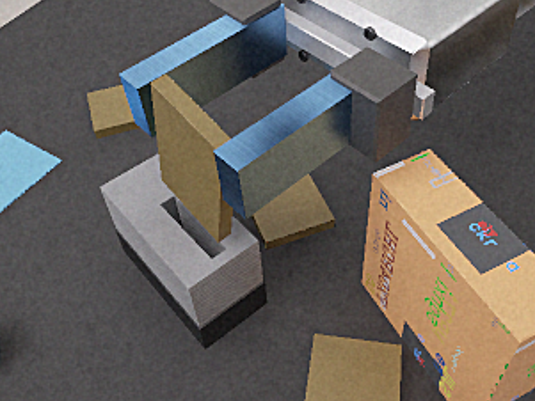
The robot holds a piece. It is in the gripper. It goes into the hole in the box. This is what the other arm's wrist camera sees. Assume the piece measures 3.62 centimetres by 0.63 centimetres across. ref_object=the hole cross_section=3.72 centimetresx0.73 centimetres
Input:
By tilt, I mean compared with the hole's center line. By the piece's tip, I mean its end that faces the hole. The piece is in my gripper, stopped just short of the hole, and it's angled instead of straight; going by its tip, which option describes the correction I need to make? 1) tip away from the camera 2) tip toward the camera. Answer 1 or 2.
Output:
2

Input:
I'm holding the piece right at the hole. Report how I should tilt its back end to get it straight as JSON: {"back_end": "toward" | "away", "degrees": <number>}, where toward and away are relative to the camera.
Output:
{"back_end": "away", "degrees": 12}

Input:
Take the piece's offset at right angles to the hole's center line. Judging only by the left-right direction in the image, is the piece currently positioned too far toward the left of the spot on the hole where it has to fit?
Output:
No

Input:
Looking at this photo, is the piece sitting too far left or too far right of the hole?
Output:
It's sitting too far right.

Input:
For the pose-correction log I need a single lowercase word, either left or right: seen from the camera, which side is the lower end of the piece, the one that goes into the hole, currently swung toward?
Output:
left
